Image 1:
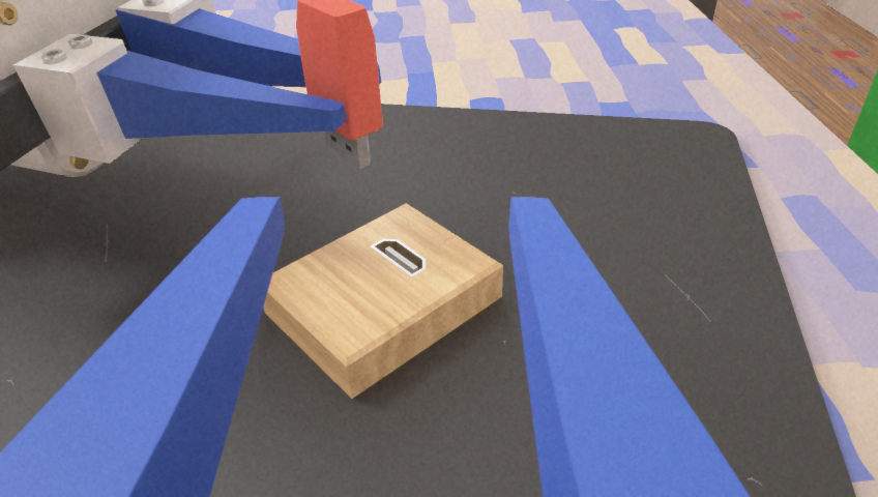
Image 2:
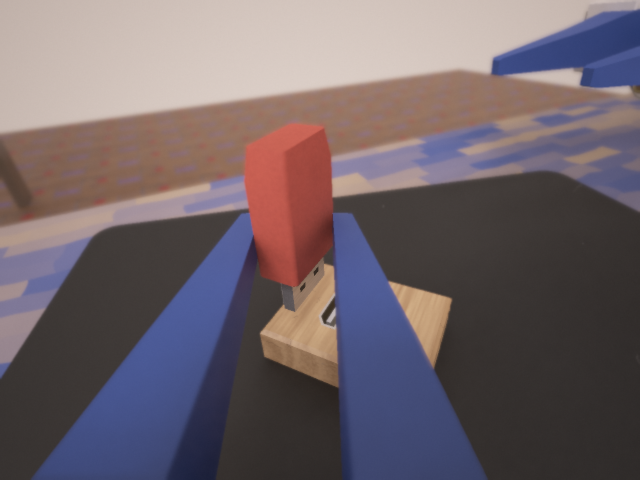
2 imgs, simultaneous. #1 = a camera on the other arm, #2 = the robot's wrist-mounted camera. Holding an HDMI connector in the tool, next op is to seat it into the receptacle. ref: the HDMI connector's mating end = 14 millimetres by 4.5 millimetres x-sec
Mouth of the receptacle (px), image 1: [400, 255]
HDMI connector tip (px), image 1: [350, 155]
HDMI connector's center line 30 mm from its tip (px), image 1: [334, 34]
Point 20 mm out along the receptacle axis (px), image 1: [395, 187]
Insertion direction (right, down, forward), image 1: [0.03, 0.78, 0.63]
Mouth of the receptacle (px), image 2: [336, 307]
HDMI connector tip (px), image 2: [302, 290]
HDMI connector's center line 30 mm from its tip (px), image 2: [290, 170]
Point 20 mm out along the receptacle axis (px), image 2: [334, 254]
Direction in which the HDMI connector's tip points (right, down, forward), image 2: [0.05, 0.83, 0.55]
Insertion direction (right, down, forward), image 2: [0.05, 0.83, 0.55]
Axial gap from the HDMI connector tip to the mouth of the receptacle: 21 mm
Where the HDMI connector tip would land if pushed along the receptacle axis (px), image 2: [308, 349]
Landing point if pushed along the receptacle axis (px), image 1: [359, 224]
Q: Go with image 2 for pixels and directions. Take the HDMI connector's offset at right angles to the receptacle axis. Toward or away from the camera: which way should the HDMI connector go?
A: Away from the camera
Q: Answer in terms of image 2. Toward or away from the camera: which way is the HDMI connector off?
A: Toward the camera
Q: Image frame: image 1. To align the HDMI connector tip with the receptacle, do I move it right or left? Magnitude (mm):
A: Right, 9 mm
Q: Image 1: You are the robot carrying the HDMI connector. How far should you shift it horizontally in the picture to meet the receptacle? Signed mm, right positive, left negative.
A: +9 mm
